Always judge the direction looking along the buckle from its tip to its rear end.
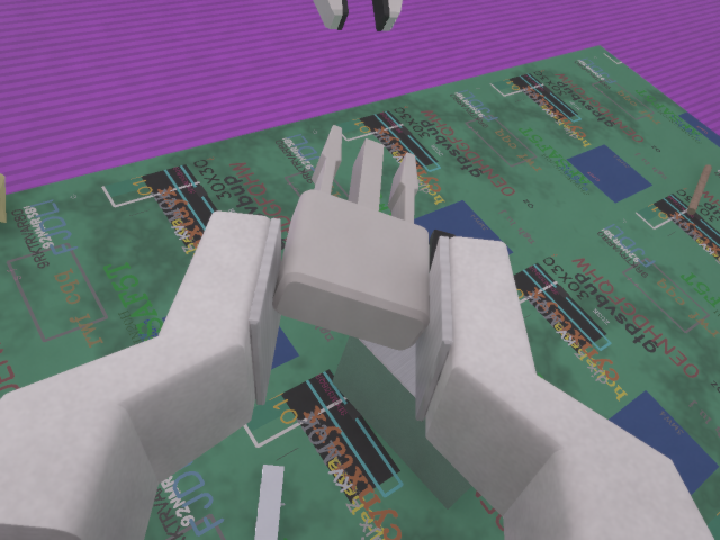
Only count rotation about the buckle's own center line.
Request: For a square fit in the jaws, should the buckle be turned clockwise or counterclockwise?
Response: clockwise

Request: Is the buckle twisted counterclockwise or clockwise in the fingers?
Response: counterclockwise
